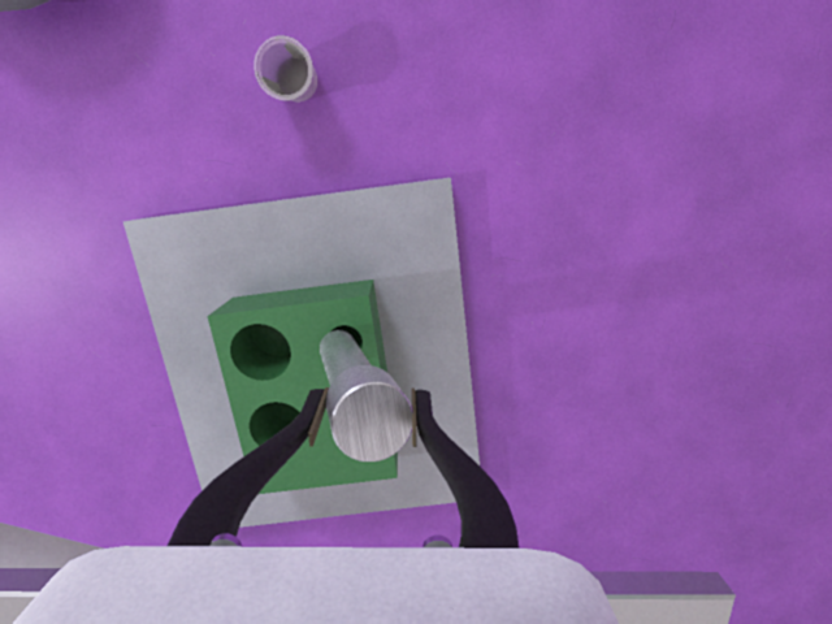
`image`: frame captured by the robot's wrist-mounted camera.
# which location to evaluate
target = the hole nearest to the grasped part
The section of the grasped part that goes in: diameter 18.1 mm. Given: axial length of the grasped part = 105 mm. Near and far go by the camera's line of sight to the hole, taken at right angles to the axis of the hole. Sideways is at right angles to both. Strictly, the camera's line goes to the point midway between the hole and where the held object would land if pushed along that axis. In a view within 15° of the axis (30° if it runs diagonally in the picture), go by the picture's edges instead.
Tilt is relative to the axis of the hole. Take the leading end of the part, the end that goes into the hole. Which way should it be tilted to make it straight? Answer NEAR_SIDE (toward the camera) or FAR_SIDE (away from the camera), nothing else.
NEAR_SIDE

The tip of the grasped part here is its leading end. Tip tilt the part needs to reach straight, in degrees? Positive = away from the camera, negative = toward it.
-12°

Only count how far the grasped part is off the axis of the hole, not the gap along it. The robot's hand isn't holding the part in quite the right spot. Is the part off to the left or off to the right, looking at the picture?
It's off to the left.

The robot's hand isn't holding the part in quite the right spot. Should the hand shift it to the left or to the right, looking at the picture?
It should shift it to the right.

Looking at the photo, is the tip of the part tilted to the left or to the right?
To the left.

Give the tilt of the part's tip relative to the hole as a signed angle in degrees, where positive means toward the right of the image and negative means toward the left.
-10°

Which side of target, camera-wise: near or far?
Far.
